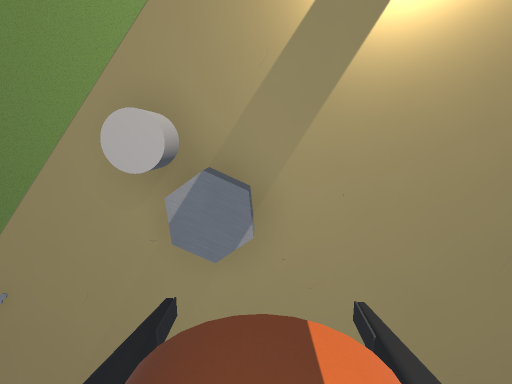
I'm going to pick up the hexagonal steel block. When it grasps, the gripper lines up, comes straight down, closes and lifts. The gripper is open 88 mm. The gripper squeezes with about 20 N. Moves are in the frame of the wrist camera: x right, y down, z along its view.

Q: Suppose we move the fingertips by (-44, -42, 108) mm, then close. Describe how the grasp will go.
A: It's held firmly, and lifts cleanly.

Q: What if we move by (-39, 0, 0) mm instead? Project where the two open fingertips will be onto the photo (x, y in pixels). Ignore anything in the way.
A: (98, 306) and (273, 310)

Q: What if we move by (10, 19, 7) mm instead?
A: (199, 336) and (368, 341)
